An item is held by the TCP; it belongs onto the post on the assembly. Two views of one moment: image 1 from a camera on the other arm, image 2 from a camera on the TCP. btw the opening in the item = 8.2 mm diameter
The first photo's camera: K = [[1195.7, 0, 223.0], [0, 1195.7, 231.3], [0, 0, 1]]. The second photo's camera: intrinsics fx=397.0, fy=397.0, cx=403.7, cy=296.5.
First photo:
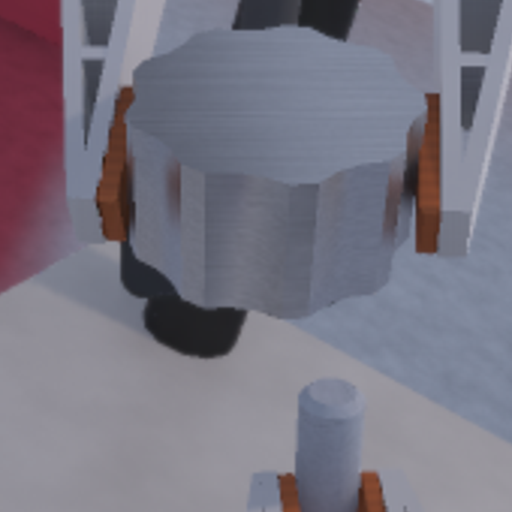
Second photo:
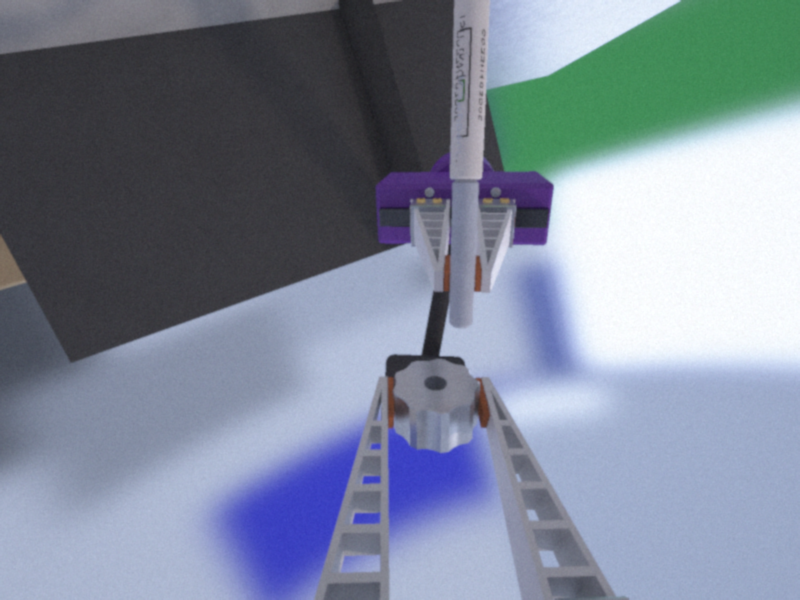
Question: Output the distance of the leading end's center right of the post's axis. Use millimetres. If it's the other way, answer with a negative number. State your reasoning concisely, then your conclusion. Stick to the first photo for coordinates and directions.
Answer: Leading end at [268, 228], post at [332, 391]
Gap along the axis ≈ 20.9 mm
Pushed straight on, it lands at [263, 386]
Its miss has a component of 69.3 px left
Scale that way ≈ 8.54 px/mm
Offset = 69.3 / 8.54 = 8.1 mm
=> -8.1
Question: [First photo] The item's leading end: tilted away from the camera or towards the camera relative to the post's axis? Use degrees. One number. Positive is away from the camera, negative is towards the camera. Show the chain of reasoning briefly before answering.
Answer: If it were straight, the item would be seen about 63° from end-on
It's seen about 52° from end-on
Its tail end leans 63 - 52 = 11° towards the camera, so its leading end points away from the camera
=> 11
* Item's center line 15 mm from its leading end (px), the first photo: [274, 111]
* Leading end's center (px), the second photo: [435, 383]
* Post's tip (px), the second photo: [460, 325]
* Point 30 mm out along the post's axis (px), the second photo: [457, 406]
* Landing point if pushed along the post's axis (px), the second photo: [436, 326]
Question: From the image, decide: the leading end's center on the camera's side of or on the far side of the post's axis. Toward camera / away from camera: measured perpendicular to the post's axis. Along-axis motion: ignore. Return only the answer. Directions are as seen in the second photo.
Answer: Camera's side
